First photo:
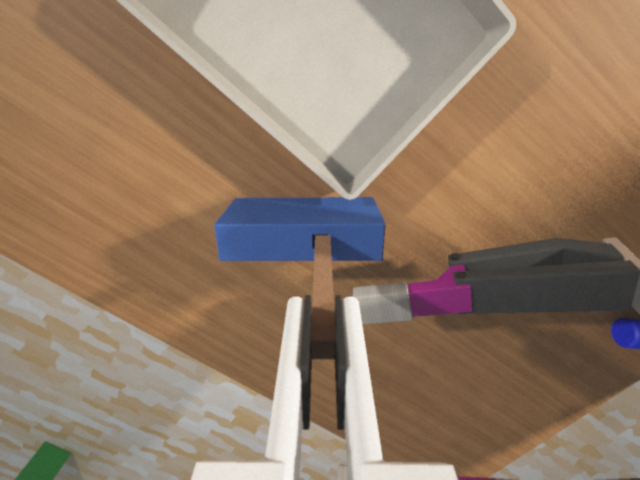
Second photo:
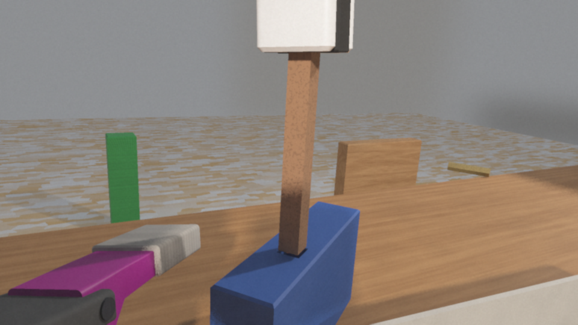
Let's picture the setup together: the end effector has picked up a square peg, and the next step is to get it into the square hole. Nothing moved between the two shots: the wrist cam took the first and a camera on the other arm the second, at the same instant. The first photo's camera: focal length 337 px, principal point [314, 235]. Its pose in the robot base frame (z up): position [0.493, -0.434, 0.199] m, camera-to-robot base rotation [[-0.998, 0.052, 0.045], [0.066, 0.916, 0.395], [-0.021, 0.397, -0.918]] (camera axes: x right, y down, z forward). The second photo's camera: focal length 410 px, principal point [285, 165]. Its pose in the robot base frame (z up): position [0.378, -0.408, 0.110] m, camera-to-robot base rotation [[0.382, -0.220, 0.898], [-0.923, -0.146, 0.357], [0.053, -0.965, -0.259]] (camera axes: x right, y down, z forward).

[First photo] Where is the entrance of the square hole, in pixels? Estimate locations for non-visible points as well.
[320, 241]

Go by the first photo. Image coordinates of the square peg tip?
[322, 241]

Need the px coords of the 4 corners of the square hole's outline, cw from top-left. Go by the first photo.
[312, 234], [327, 234], [327, 248], [312, 248]

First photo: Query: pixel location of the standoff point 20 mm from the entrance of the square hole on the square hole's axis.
[320, 260]

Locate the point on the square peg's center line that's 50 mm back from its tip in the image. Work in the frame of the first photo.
[323, 299]

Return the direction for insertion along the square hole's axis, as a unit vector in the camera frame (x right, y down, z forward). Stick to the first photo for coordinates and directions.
[0.02, -0.40, 0.92]

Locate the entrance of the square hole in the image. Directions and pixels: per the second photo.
[292, 250]

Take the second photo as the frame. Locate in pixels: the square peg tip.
[292, 249]

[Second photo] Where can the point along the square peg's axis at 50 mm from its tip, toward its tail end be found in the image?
[301, 101]

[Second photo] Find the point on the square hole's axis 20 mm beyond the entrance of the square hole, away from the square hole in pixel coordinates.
[296, 195]

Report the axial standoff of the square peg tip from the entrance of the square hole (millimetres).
1.1 mm

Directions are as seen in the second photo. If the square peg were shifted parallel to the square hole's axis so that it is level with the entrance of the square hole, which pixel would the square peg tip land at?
[292, 252]

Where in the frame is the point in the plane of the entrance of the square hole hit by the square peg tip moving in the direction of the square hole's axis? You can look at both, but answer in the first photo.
[322, 240]

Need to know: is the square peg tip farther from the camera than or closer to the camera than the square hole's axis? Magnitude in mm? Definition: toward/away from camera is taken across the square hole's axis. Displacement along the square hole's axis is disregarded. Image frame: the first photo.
Closer, 0.4 mm
